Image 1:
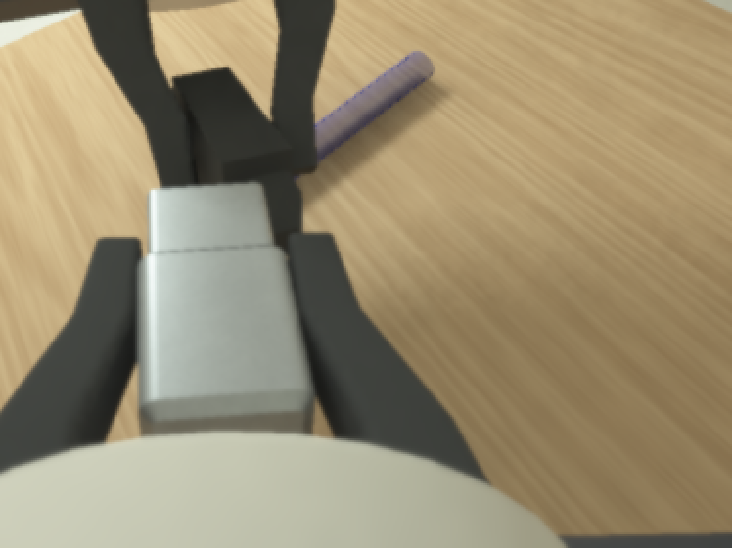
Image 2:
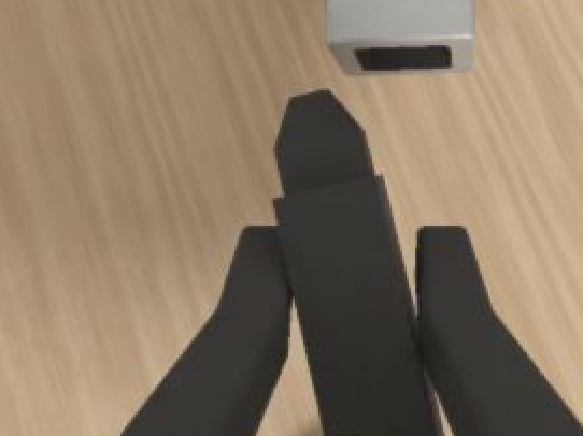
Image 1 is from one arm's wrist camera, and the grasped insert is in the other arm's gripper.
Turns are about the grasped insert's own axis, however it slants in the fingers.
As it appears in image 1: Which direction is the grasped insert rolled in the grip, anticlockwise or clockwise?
clockwise

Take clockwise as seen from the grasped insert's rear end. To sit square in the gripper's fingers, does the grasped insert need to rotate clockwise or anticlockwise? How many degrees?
clockwise, 5°
